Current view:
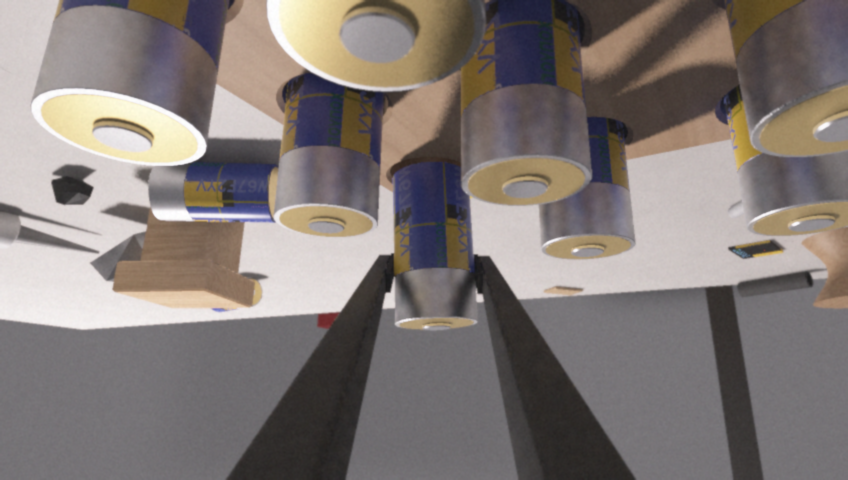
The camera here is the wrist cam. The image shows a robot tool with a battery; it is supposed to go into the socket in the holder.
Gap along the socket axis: 3 mm
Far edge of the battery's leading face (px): (430, 192)
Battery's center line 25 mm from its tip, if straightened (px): (429, 247)
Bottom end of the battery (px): (430, 177)
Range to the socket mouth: 18.6 cm
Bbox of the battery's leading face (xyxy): [392, 160, 468, 192]
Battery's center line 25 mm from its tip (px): (433, 247)
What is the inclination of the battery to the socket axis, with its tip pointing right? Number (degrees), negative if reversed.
-3
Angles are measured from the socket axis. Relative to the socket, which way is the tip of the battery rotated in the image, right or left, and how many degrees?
Left, 3 degrees
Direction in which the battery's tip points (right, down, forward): [-0.03, -0.96, 0.29]
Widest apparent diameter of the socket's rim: 80 px
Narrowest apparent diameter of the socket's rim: 33 px
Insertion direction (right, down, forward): [0.02, -0.95, 0.30]
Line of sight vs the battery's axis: 66 degrees
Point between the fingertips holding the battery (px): (434, 262)
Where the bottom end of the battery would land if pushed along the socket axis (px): (430, 169)
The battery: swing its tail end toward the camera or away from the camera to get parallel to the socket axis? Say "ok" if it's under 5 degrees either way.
ok
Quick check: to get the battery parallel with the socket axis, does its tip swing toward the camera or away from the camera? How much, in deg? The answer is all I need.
0 degrees
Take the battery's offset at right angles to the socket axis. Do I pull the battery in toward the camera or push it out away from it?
Push it out away from the camera, 6 mm.
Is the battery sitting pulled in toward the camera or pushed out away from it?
Pulled in toward the camera, 6 mm.
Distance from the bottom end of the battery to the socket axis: 6 mm
